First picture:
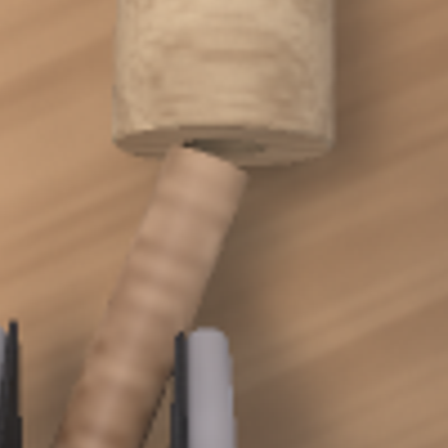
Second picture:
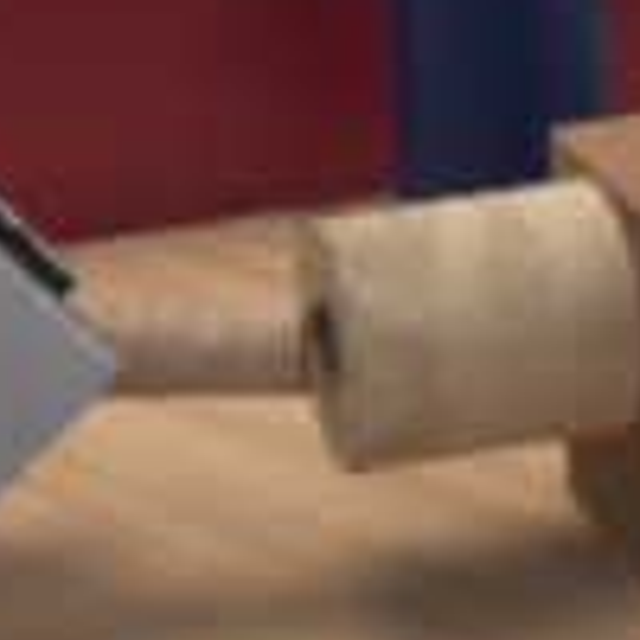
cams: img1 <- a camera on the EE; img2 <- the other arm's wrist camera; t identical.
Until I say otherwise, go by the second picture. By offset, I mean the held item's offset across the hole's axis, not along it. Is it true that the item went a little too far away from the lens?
Yes
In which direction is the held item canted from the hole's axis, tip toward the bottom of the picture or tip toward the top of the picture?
Down
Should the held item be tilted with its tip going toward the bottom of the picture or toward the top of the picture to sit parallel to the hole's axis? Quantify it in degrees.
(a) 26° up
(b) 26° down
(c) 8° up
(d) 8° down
c
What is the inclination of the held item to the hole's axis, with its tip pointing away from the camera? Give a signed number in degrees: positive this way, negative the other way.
-18
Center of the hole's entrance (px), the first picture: [222, 147]
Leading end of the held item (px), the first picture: [209, 162]
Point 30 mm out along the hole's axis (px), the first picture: [215, 440]
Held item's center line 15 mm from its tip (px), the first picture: [155, 298]
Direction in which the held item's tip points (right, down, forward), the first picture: [0.36, -0.93, 0.08]
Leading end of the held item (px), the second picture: [306, 346]
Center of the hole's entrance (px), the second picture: [328, 348]
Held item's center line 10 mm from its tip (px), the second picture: [195, 349]
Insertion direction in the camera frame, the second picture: [0.98, -0.14, 0.15]
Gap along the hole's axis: 1.6 mm
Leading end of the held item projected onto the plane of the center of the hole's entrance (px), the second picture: [324, 344]
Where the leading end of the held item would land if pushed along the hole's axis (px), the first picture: [209, 146]
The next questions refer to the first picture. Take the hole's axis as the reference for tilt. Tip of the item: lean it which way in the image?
Left
